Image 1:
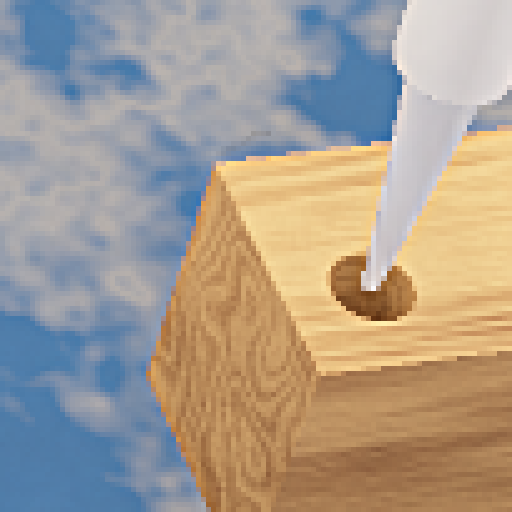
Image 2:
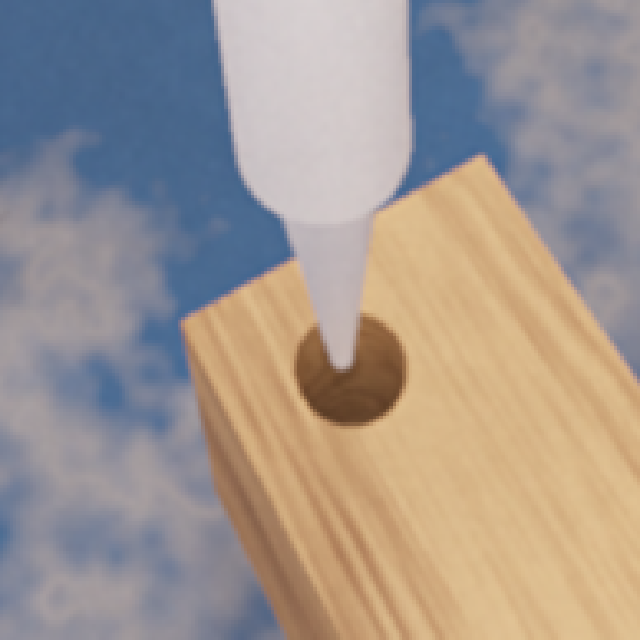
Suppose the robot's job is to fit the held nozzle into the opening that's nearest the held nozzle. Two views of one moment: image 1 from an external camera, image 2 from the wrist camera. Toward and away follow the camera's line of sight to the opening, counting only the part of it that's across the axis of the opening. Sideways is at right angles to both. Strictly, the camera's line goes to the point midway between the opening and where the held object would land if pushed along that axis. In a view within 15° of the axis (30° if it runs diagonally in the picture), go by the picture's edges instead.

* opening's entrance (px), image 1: x=371, y=287
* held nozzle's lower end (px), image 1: x=370, y=284
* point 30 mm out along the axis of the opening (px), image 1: x=438, y=108
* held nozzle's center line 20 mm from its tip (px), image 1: x=414, y=166
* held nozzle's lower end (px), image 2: x=341, y=358
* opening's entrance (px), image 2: x=350, y=368
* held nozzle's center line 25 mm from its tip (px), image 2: x=329, y=217
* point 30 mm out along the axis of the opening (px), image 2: x=337, y=197
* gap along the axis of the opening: 1.2 mm
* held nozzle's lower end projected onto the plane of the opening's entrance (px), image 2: x=342, y=364
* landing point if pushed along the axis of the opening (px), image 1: x=368, y=291
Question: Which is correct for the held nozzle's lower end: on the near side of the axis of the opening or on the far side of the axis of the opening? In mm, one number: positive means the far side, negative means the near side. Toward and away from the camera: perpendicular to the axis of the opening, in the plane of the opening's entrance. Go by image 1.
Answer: -0.8
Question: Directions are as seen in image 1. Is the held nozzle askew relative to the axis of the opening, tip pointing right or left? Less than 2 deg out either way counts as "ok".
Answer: ok
